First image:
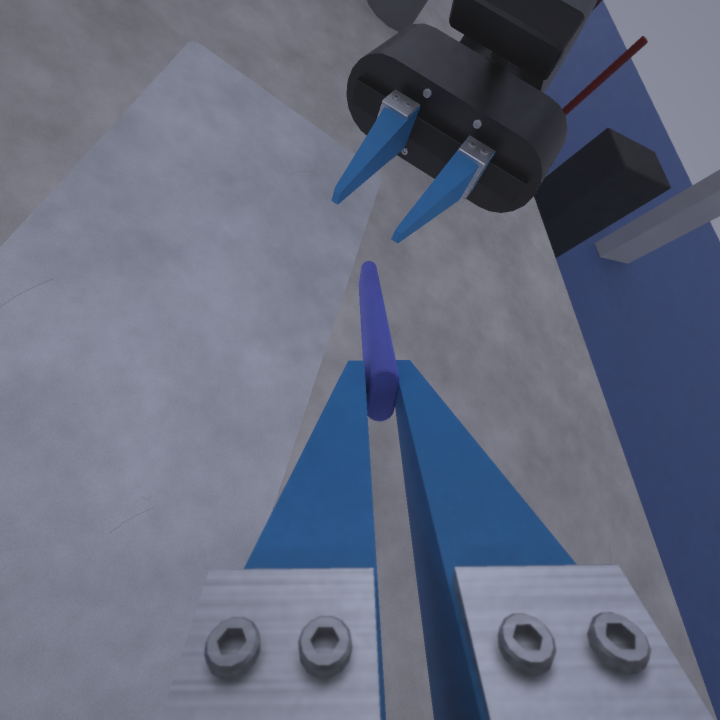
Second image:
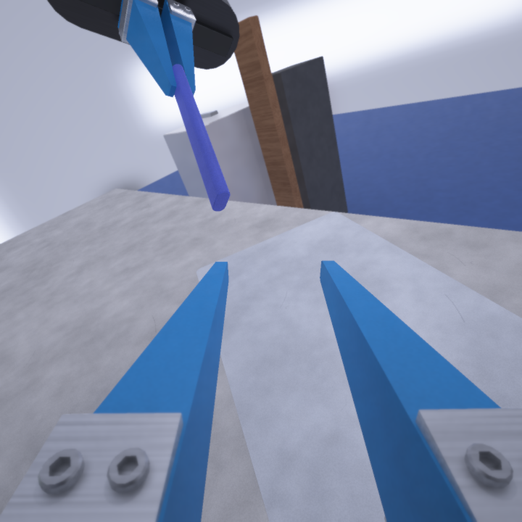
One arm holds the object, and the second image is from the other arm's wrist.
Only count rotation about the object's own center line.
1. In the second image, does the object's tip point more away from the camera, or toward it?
toward

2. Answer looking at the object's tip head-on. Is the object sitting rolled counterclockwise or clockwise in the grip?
counterclockwise

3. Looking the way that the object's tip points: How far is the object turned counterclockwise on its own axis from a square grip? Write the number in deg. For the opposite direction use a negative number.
-8.4

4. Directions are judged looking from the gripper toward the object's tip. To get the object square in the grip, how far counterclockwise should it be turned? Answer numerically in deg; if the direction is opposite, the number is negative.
8.4

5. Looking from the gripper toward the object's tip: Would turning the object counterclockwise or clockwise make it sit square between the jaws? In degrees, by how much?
8.4° counterclockwise
